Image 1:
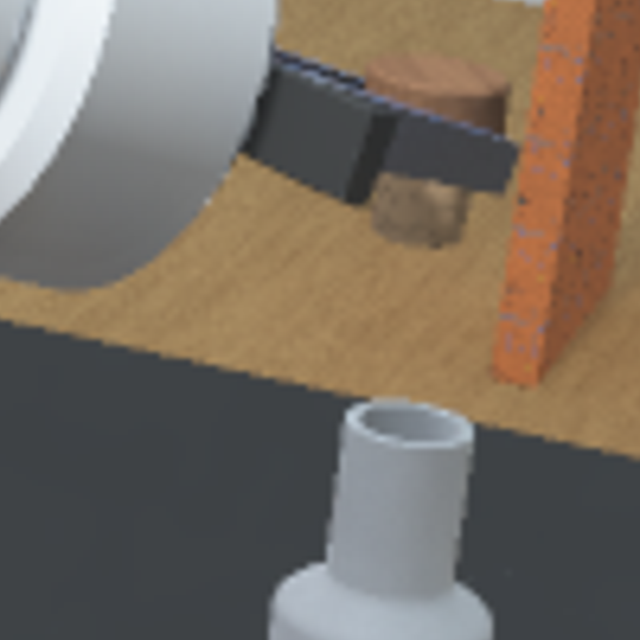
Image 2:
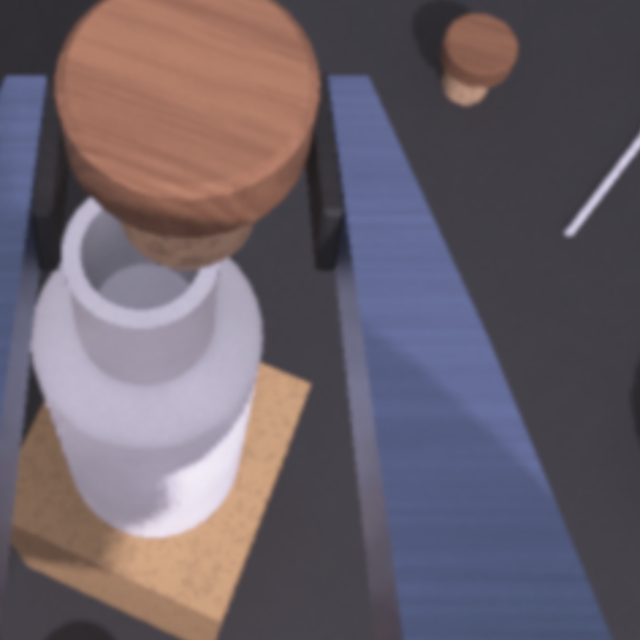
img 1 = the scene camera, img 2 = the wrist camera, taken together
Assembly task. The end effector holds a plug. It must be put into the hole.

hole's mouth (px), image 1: (410, 424)
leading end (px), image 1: (416, 233)
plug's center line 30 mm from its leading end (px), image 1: (439, 71)
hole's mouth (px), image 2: (141, 251)
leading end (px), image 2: (187, 205)
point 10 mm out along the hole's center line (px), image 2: (139, 225)
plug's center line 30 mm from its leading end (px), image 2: (187, 75)
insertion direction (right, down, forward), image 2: [-0.01, 0.50, 0.86]
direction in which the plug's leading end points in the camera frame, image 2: [0.00, 0.51, 0.86]
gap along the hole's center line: 40 mm
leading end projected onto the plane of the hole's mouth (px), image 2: (185, 317)
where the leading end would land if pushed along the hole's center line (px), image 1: (387, 443)
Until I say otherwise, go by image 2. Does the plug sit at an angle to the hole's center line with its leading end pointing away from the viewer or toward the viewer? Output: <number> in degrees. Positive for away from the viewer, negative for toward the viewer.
0
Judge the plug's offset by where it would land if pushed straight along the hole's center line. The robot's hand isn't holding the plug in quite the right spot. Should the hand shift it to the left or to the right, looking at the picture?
It should shift it to the left.
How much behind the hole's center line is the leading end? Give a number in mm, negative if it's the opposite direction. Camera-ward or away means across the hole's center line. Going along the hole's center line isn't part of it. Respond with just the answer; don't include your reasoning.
-11
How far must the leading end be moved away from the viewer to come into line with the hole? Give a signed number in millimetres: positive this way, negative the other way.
11
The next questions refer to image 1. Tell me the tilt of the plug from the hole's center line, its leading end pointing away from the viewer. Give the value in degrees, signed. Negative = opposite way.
-1
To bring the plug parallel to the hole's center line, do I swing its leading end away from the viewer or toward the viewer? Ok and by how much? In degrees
away, 1°
